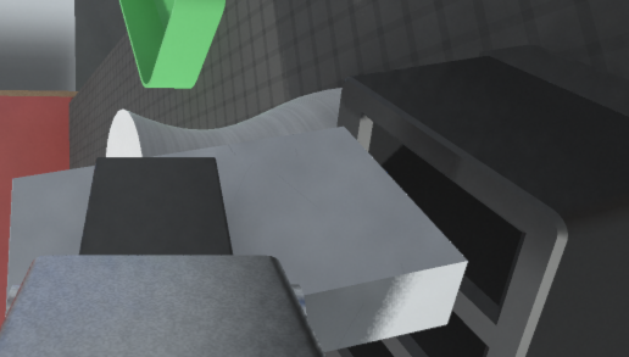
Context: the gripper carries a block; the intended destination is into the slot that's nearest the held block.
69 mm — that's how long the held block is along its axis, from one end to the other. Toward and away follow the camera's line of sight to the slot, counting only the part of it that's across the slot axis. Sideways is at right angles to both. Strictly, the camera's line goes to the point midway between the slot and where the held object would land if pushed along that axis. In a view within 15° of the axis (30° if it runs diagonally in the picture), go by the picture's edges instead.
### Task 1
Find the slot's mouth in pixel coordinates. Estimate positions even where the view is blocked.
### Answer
[419, 204]

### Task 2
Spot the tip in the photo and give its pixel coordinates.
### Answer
[389, 212]

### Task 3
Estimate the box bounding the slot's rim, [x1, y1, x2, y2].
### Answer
[356, 123, 512, 308]

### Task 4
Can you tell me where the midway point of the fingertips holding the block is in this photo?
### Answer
[156, 222]

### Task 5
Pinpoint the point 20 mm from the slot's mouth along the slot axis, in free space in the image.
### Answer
[334, 223]

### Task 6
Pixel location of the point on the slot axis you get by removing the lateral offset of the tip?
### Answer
[369, 215]

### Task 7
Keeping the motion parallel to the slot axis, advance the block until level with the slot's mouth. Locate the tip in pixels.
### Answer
[442, 200]

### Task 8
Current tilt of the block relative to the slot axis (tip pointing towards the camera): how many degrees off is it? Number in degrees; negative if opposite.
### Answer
+5

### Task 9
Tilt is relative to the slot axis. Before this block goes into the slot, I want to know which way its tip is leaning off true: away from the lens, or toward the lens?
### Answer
Toward the lens

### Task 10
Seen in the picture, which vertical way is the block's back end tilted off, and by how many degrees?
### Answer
Up, 2°

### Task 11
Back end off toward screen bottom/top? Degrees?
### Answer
Toward screen top, 2°

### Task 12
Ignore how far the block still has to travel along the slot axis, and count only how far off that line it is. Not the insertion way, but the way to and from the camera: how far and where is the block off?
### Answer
7 mm too close to the camera

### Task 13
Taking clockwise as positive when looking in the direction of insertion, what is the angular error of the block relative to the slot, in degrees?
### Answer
4°
